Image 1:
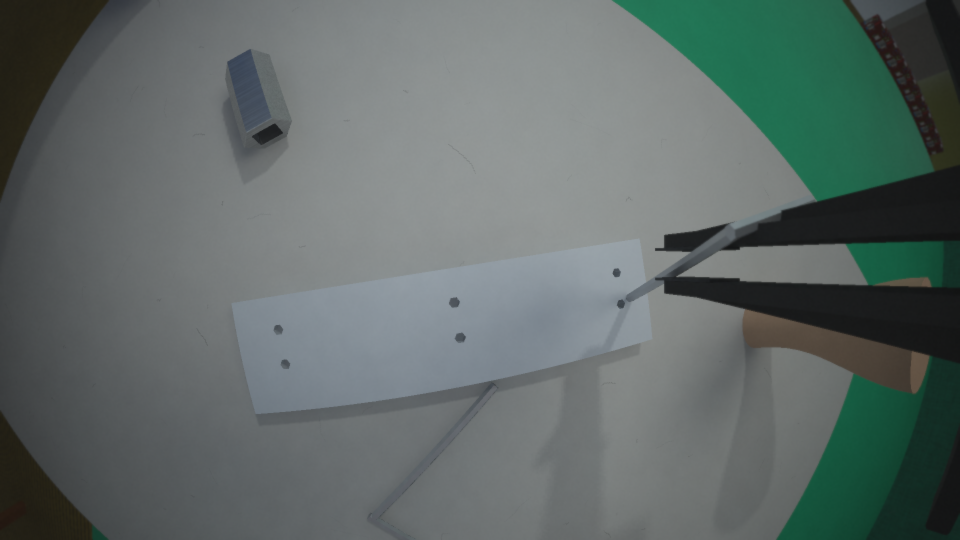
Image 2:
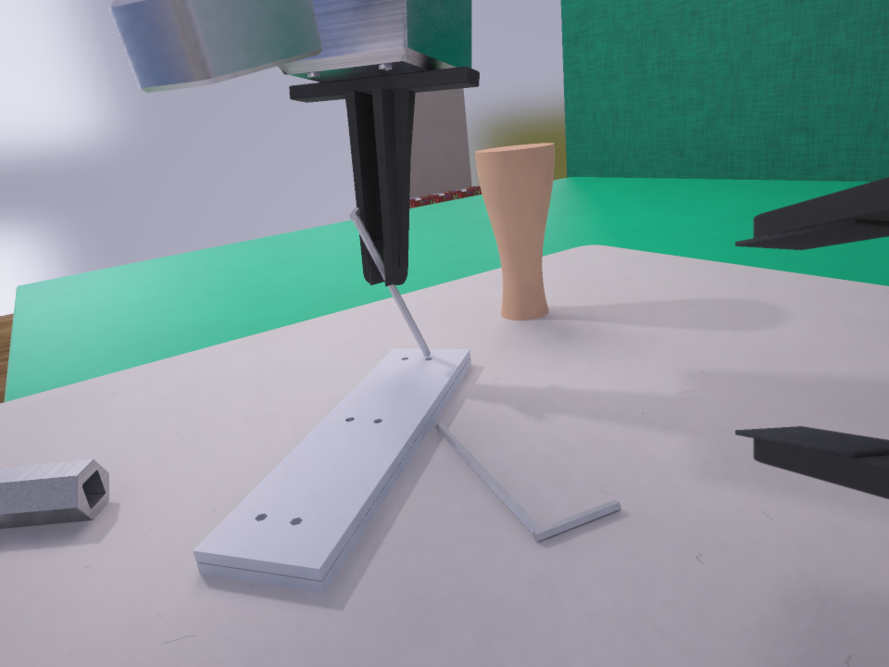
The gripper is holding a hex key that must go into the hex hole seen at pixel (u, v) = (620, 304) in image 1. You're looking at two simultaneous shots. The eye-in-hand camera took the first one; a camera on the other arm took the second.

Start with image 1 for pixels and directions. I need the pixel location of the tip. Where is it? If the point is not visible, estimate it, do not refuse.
(629, 298)
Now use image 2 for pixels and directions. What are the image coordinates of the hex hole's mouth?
(428, 359)
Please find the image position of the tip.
(427, 354)
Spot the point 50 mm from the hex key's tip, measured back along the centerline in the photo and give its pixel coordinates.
(381, 266)
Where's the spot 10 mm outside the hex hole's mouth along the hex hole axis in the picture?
(426, 339)
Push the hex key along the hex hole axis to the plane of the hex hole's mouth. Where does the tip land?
(427, 355)
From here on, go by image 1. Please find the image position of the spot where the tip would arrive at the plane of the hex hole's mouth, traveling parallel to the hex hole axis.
(628, 297)
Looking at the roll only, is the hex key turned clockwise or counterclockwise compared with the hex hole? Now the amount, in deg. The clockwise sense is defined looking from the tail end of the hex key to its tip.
Can't tell exactly from this view: somewhere between 1° counterclockwise and 31° counterclockwise. I'd look again from closer, or from another side.
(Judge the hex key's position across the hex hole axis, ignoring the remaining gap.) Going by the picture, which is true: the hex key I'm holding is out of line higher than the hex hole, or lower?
higher
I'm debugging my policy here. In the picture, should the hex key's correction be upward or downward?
Downward
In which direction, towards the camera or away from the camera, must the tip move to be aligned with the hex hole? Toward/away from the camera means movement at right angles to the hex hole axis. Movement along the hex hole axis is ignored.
towards
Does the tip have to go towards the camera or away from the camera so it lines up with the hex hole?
towards
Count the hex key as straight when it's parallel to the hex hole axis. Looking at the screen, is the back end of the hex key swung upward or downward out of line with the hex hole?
upward
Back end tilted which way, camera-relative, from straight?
Toward the camera.
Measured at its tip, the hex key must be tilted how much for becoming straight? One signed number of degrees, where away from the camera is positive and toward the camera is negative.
-16°
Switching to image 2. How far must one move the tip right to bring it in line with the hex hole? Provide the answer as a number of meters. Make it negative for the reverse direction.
0.0001
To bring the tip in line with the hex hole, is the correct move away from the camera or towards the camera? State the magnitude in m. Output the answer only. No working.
towards, 0.0043 m
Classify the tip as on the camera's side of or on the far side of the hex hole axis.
far side
